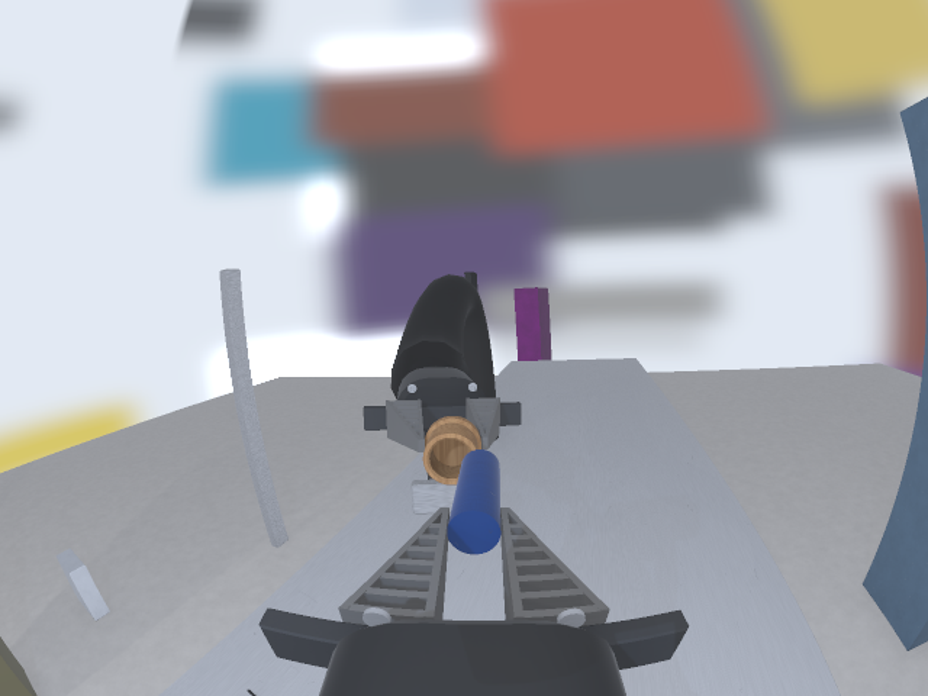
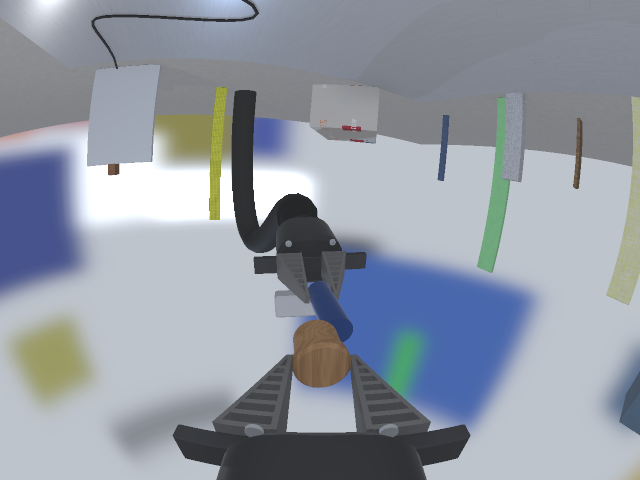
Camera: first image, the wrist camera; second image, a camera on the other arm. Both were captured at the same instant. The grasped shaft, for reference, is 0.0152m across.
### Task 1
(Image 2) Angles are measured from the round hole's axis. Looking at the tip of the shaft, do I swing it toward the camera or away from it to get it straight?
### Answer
Toward
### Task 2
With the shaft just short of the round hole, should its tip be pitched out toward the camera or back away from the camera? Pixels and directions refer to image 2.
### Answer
Out toward the camera
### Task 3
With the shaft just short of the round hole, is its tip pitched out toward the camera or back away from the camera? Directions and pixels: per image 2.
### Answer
Back away from the camera
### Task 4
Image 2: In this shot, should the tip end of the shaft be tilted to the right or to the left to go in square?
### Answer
It should be tilted to the left.
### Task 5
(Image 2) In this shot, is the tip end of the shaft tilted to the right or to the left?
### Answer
It's tilted to the right.
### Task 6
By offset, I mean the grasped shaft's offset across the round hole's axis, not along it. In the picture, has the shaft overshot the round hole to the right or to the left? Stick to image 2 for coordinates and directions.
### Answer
It has overshot to the right.
